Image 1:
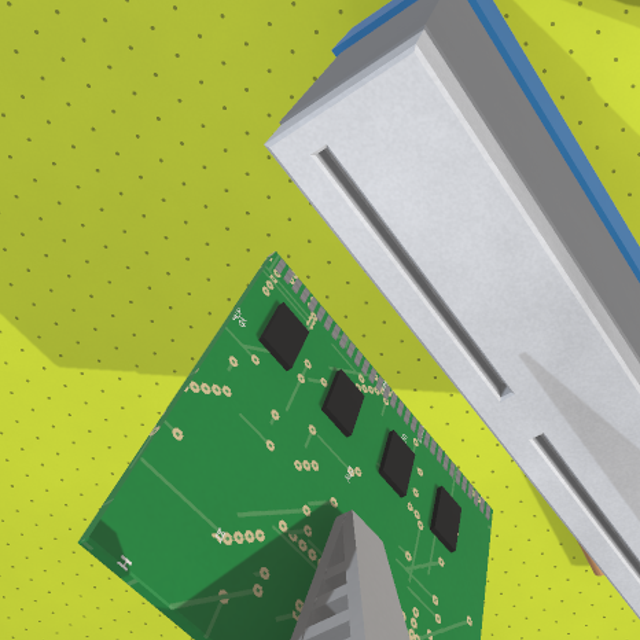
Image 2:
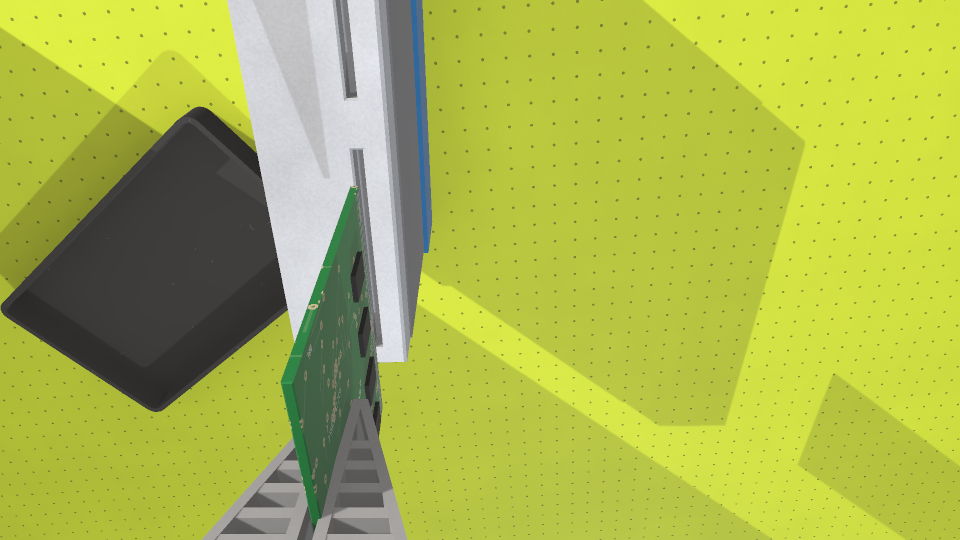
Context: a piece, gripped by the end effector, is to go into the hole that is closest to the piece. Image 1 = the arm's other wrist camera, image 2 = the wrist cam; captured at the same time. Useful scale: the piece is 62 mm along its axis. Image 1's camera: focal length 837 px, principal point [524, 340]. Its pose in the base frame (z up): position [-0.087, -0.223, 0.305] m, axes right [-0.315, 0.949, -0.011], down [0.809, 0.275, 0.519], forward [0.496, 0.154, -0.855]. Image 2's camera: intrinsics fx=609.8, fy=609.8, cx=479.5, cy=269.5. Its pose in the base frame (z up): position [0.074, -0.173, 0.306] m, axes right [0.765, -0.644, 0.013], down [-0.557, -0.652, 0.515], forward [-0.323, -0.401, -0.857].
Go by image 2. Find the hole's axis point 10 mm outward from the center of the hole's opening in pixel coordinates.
[363, 276]
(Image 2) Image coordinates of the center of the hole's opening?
[368, 258]
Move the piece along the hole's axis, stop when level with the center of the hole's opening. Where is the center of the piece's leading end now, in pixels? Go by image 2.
[384, 246]
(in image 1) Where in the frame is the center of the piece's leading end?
[391, 393]
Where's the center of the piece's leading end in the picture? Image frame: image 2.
[368, 308]
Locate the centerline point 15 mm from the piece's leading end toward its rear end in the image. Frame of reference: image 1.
[375, 448]
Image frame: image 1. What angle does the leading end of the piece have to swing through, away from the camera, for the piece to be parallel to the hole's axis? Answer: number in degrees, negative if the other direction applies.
1
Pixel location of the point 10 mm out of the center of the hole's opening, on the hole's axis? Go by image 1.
[414, 308]
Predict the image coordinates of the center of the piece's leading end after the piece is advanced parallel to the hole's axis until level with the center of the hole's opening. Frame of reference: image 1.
[413, 308]
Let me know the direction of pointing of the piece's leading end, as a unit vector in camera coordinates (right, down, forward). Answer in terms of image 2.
[-0.04, -0.52, 0.86]
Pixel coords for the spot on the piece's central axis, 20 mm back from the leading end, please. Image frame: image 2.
[357, 361]
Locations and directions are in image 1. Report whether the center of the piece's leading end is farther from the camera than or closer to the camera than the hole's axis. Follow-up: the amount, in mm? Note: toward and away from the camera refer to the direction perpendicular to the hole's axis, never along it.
6.0 mm farther
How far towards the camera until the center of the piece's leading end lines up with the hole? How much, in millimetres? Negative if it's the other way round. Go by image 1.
6.0
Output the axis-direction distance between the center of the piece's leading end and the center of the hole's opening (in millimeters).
30.6
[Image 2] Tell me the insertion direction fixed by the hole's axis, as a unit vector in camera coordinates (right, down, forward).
[-0.01, -0.51, 0.86]
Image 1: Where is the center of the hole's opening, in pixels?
[420, 284]
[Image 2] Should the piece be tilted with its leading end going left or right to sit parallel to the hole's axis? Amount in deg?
1 deg right
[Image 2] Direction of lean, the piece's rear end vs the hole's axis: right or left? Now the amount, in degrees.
1 deg right
